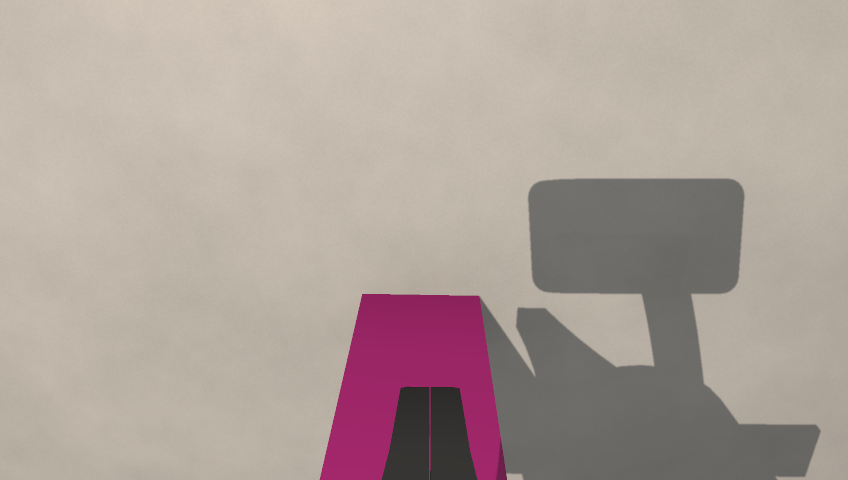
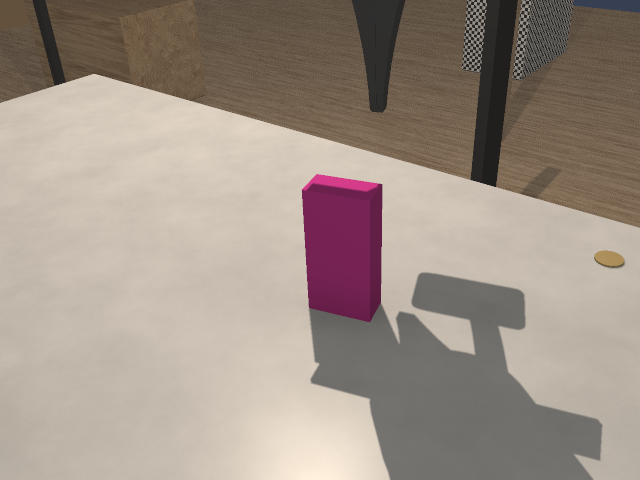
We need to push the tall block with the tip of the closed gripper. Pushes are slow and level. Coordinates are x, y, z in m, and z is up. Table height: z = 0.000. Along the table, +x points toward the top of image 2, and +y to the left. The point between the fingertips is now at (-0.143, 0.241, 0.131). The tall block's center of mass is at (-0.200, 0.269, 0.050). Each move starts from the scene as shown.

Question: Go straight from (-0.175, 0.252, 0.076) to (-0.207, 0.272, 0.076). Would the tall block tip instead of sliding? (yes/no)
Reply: yes

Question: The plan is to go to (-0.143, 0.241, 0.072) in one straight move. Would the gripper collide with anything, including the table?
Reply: No.

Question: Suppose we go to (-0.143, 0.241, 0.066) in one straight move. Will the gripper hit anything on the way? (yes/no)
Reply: no

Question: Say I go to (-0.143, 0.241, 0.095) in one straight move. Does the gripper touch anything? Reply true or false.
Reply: false
